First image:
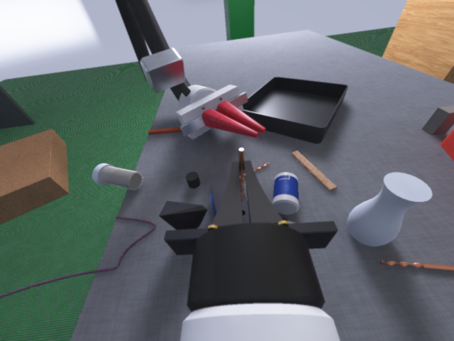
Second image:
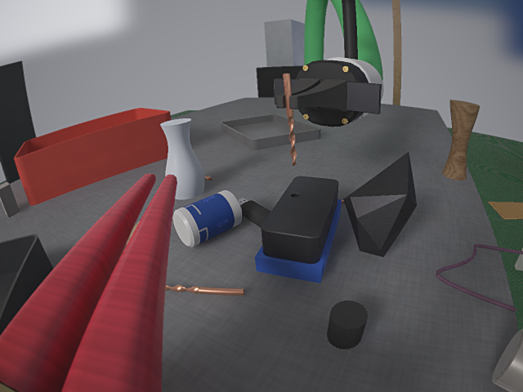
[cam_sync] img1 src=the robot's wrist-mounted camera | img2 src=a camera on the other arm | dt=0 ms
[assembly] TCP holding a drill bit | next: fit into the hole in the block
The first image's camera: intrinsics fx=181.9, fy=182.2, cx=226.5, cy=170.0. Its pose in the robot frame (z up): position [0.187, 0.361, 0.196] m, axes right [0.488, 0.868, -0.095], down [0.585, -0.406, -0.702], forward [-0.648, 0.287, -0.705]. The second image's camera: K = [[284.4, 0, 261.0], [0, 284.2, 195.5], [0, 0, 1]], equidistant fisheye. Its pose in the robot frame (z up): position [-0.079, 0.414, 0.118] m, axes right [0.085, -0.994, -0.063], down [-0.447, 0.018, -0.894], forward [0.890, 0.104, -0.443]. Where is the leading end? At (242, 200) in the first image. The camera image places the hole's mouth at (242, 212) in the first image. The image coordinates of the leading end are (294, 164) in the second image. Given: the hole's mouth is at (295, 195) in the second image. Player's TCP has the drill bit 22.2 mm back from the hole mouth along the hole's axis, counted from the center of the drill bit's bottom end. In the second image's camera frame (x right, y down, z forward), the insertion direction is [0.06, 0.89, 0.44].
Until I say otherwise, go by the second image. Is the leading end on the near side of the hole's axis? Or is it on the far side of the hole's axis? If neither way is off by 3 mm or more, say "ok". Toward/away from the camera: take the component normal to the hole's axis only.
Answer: ok
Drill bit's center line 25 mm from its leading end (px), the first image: (241, 182)
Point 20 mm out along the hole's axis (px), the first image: (241, 201)
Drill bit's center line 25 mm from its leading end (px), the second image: (291, 128)
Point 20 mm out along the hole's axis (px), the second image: (294, 168)
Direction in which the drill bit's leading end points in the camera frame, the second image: [0.11, 0.88, 0.46]
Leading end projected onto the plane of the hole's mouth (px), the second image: (294, 194)
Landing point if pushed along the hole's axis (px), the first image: (242, 213)
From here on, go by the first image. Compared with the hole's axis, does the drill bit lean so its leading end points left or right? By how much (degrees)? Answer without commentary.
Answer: 2° left
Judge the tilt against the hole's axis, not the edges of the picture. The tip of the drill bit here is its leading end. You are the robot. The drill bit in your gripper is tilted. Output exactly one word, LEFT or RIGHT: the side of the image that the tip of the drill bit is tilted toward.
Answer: LEFT
